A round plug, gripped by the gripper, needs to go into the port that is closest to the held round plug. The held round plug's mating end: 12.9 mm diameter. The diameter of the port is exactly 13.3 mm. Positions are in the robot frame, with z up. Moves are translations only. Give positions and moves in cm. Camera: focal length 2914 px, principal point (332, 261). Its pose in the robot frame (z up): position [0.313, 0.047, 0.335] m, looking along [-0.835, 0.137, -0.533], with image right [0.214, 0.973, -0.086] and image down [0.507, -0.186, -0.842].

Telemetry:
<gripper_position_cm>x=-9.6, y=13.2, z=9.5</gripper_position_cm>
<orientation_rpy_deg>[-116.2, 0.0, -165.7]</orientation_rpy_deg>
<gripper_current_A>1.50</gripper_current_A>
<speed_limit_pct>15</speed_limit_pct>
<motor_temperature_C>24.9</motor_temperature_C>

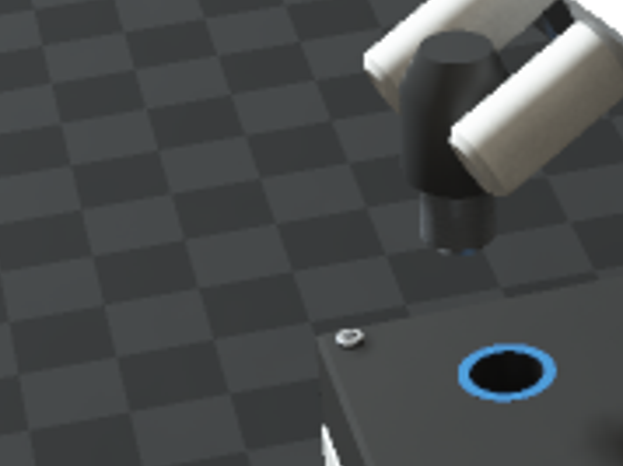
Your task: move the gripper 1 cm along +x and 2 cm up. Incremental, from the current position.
x=1.0, y=0.0, z=2.0

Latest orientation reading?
[-116.2, 0.0, -165.7]
